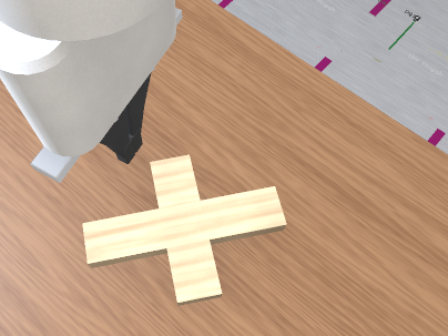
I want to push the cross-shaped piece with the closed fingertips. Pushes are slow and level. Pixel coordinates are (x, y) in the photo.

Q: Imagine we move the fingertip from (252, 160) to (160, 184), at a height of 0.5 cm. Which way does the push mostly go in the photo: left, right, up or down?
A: left

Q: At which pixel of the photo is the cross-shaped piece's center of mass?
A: (183, 226)

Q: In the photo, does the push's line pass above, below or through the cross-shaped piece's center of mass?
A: Above it

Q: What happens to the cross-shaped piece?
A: It slides, and turns counterclockwise by about 30° (seen from above).
